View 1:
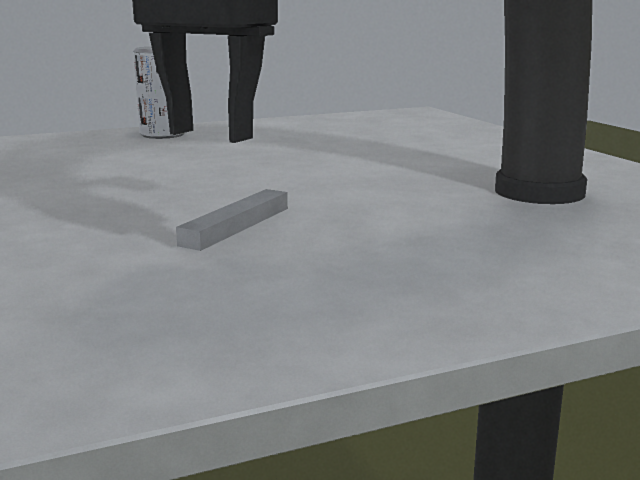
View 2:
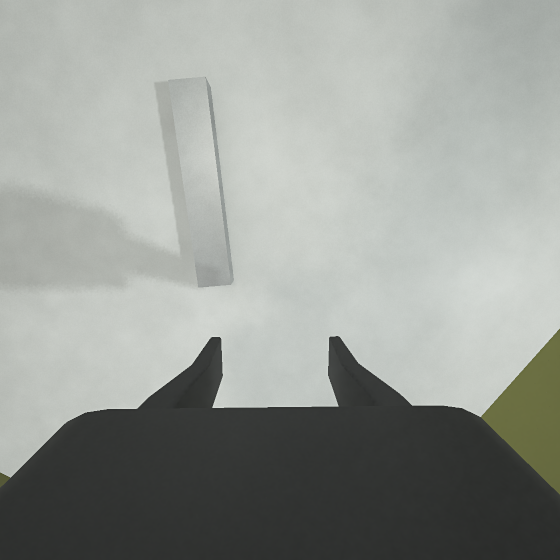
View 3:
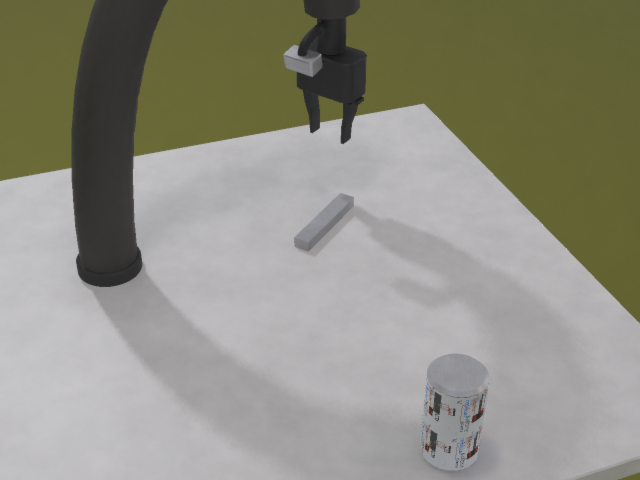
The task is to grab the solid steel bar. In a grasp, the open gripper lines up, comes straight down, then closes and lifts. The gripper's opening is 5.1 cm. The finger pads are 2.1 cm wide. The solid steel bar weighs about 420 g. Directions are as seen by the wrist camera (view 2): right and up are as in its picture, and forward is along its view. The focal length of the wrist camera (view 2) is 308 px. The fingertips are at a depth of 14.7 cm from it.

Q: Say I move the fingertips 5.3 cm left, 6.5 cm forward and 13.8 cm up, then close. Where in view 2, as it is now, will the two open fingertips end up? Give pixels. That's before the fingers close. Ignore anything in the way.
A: [162, 133] and [236, 133]

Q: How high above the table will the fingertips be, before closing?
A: 0.6 cm

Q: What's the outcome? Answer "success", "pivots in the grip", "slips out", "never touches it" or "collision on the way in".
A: success

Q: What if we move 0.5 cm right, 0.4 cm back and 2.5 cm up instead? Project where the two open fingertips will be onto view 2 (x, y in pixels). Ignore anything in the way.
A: [230, 306] and [339, 305]

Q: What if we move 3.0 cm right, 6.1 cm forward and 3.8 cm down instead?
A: [283, 391] and [358, 390]

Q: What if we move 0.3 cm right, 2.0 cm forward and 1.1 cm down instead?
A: [235, 367] and [328, 366]

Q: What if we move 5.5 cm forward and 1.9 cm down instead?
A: [237, 365] and [315, 364]

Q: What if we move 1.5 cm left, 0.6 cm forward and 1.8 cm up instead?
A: [193, 318] and [295, 317]

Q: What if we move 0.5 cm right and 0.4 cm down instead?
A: [233, 366] and [339, 365]

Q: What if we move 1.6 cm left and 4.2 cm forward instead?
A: [208, 340] and [291, 339]

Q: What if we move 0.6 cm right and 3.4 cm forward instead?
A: [243, 342] and [330, 342]
